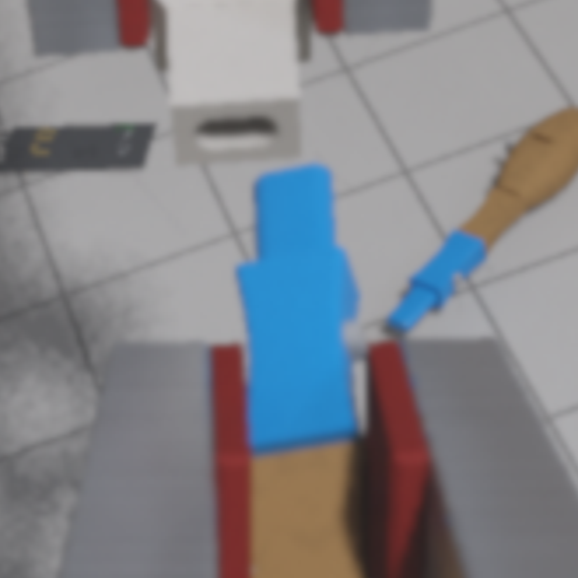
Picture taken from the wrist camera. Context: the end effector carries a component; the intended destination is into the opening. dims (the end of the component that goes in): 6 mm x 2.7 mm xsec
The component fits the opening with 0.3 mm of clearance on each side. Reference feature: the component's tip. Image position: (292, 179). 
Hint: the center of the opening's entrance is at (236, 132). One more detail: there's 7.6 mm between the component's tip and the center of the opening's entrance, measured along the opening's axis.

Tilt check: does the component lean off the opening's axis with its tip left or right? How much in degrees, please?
Right, 1°

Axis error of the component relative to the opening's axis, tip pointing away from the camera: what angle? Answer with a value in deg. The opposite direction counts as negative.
-1

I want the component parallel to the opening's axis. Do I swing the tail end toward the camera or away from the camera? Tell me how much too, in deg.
Toward, 1°

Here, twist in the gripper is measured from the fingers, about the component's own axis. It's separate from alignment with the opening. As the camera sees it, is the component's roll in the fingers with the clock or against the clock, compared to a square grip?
against the clock

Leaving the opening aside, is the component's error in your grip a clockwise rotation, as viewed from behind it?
No

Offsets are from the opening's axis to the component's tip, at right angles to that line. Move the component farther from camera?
Yes

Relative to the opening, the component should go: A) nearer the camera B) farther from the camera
B
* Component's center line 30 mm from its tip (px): (309, 515)
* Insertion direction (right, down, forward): [-0.01, -0.79, 0.61]
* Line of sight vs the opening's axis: 45°
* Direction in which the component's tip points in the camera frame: [0.01, -0.80, 0.60]
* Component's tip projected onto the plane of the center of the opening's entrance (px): (287, 107)
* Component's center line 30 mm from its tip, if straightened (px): (315, 510)
